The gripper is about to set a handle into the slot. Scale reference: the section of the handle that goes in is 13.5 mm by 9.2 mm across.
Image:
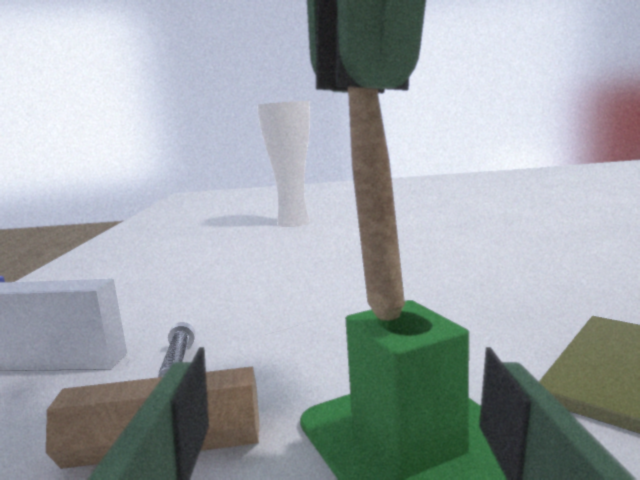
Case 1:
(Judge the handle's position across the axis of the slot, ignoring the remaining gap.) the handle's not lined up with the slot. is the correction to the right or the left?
to the right
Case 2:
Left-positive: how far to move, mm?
-4.8 mm
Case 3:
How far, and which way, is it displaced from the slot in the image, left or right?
4.8 mm left
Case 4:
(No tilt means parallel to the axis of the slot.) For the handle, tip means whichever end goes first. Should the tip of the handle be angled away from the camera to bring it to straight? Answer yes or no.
yes
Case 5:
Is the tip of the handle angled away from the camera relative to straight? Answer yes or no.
no
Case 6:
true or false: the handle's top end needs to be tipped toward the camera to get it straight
true
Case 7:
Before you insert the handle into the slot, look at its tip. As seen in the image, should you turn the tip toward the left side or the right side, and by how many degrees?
The left side, 4 degrees
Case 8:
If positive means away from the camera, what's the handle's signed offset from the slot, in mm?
-2.9 mm
